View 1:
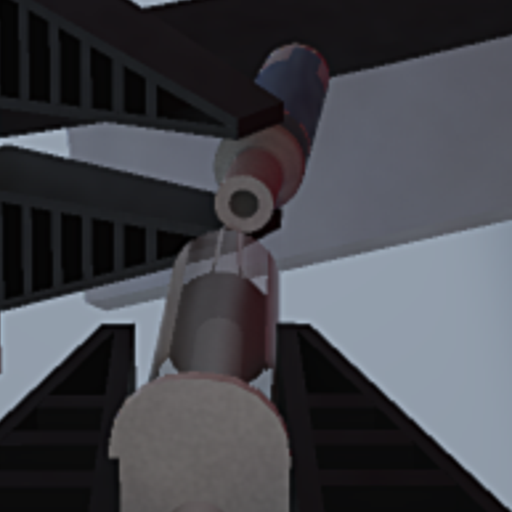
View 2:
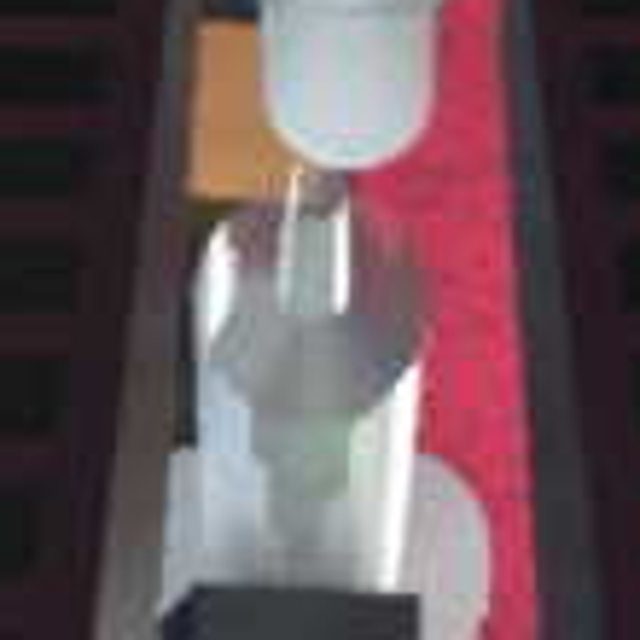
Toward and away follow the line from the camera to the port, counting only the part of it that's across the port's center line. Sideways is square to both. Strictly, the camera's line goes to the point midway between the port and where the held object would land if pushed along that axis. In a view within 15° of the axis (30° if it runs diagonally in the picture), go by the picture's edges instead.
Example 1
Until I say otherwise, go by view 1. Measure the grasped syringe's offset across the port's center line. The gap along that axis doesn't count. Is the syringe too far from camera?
Yes

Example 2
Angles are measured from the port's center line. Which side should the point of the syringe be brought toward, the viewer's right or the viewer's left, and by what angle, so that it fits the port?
The viewer's right, 6°

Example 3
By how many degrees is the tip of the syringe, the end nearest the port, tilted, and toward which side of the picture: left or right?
6° to the left

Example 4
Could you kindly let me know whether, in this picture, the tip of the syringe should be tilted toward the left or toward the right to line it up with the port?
The tip should be tilted toward the right.
